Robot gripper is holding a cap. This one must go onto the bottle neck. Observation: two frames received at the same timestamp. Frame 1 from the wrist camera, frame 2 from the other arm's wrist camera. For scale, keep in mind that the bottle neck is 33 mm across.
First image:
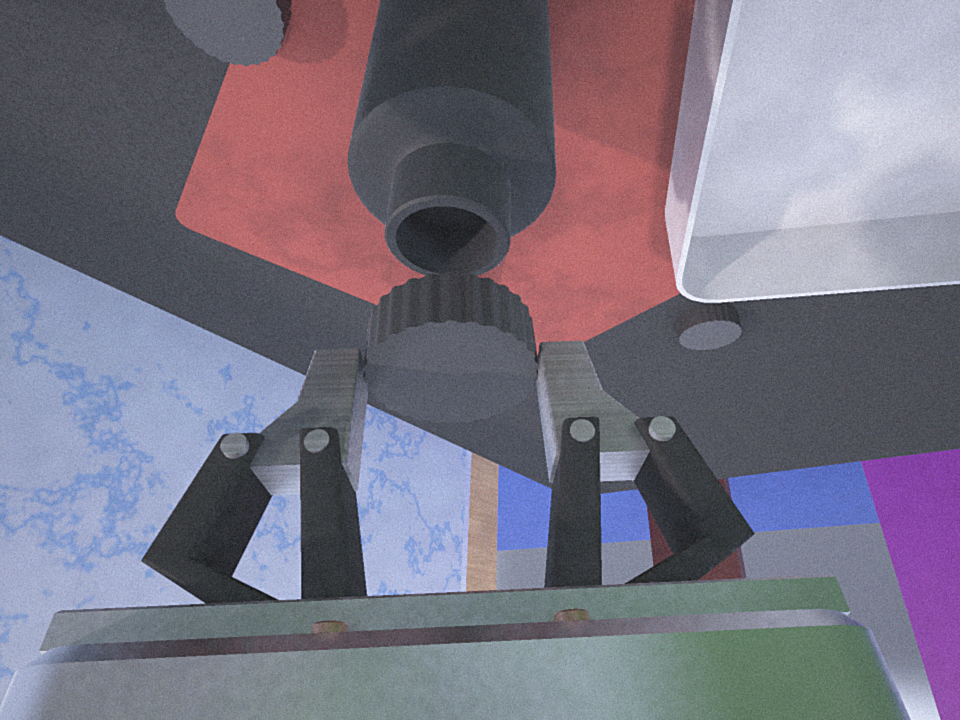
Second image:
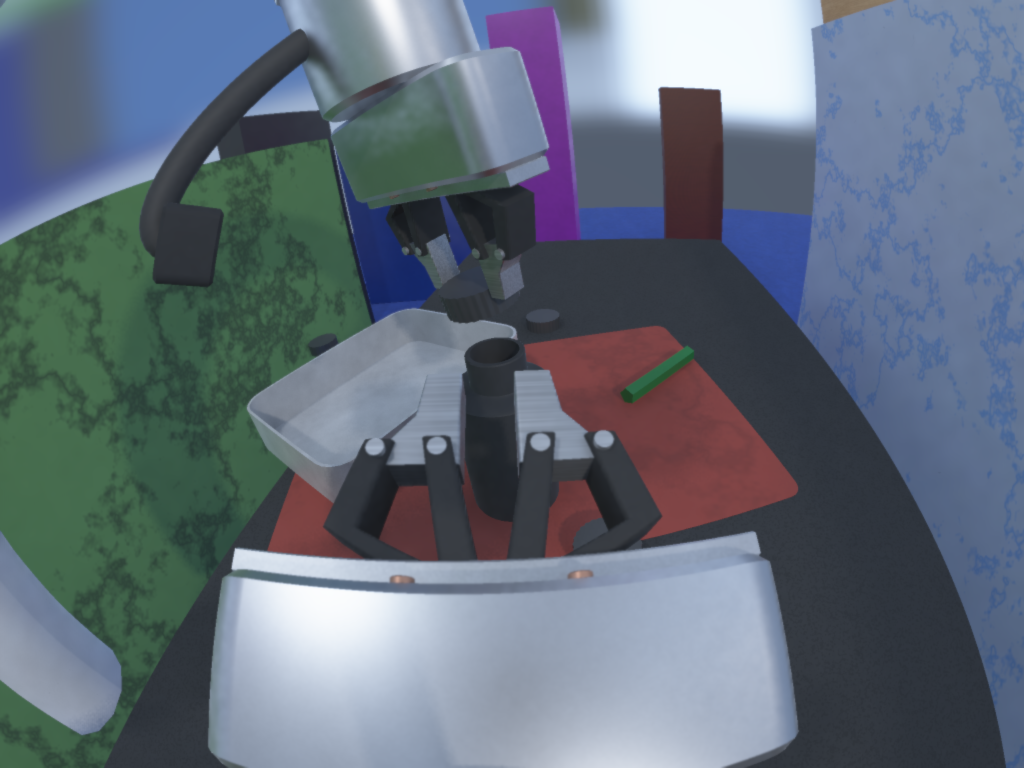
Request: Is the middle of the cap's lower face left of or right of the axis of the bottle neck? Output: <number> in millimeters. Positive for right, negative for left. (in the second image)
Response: -2
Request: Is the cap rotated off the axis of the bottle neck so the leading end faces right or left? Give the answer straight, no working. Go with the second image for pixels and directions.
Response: right
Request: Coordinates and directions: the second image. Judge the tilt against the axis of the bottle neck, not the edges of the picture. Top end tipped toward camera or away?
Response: toward
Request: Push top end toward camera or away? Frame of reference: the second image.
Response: away
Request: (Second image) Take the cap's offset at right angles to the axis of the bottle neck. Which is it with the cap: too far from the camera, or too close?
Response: Too far from the camera, 2 mm.
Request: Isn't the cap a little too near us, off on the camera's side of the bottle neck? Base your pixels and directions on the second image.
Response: No
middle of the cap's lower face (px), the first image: [451, 331]
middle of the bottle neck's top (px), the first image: [447, 243]
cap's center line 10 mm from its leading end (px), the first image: [451, 365]
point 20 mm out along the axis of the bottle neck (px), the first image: [442, 307]
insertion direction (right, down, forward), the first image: [0.03, -0.88, 0.47]
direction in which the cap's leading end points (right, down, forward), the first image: [-0.04, -0.80, 0.60]
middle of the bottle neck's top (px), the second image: [494, 350]
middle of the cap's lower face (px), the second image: [483, 303]
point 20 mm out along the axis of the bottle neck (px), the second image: [489, 316]
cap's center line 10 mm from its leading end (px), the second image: [477, 286]
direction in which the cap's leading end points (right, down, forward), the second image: [0.28, 0.78, 0.56]
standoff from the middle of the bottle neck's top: 27 mm
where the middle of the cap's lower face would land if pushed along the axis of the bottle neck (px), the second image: [490, 349]
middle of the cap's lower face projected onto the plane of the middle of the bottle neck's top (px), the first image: [457, 243]
